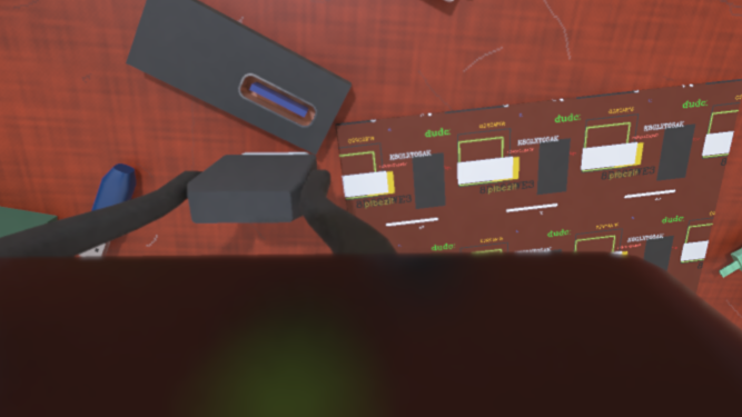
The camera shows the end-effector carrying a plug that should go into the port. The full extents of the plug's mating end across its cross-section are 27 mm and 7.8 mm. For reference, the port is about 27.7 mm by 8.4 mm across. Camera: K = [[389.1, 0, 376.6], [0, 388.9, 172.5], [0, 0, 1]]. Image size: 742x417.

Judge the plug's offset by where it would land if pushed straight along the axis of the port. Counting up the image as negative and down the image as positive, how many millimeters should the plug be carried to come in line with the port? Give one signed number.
-22.9 mm

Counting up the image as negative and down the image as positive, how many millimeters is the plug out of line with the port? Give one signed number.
+22.9 mm

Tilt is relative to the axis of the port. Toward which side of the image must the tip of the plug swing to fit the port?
Left

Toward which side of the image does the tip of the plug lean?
Right

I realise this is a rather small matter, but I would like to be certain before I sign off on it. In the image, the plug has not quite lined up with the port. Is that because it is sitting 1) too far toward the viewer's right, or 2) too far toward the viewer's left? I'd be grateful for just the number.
2

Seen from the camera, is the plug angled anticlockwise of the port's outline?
Yes

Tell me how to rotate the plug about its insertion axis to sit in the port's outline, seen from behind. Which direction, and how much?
Clockwise, 28.8 degrees

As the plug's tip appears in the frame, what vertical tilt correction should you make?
Tip tilted up
